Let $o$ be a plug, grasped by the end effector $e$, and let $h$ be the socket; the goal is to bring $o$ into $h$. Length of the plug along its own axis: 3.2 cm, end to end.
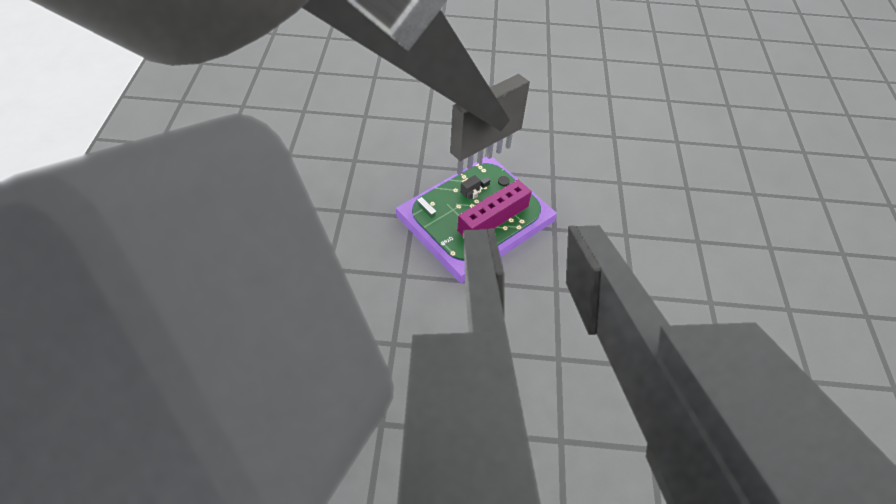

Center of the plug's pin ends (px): (484, 160)
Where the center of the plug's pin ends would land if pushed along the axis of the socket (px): (479, 198)
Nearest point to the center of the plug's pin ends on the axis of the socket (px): (501, 164)
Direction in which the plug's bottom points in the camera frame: [-0.03, 0.62, 0.78]

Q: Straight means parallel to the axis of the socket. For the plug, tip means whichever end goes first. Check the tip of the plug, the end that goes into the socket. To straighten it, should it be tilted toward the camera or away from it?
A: Away from it

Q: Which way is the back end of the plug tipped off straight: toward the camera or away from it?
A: The back end is tipped away from the camera.

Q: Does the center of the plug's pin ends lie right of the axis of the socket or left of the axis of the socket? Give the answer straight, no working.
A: Left

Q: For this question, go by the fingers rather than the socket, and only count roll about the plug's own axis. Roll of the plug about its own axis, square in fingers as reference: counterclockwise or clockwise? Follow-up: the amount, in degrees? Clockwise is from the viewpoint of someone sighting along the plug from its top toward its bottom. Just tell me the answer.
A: 0°
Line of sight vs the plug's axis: 48°
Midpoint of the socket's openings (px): (495, 202)
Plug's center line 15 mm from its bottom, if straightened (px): (487, 131)
